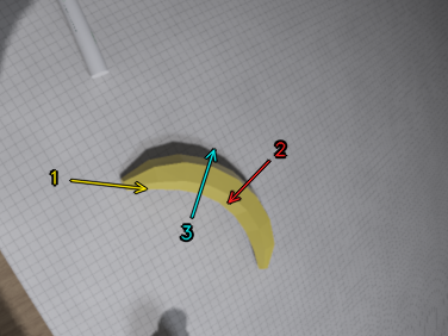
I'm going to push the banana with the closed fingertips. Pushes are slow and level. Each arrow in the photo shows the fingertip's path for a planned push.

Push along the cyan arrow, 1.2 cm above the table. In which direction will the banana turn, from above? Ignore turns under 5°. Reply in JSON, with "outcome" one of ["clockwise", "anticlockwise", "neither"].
{"outcome": "clockwise"}
